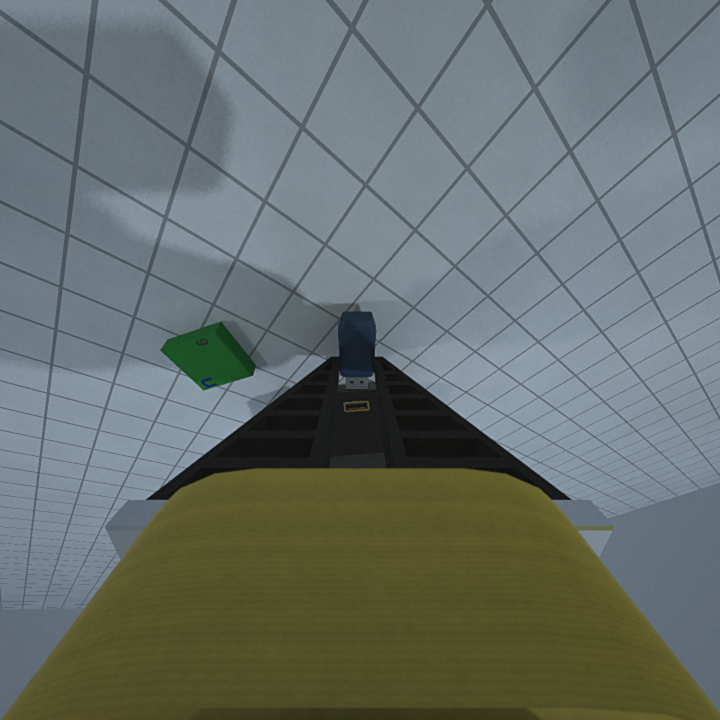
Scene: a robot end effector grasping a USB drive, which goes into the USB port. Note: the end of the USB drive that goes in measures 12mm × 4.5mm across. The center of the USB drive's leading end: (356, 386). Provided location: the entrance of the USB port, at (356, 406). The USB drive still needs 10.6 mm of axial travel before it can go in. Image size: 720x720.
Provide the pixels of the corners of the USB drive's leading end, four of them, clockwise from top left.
(345, 383), (367, 383), (367, 389), (345, 389)
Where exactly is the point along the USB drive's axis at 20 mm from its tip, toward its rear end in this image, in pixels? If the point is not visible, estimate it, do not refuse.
(356, 359)
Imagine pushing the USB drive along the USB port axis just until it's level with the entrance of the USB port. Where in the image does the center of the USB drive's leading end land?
(356, 398)
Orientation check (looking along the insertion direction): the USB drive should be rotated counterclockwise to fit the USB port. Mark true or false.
True
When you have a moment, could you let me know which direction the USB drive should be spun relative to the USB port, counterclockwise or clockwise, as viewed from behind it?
Counterclockwise
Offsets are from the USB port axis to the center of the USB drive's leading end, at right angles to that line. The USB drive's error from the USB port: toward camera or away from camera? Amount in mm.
Away from camera, 5.4 mm.
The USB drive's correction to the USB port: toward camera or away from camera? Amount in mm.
Toward camera, 5.4 mm.
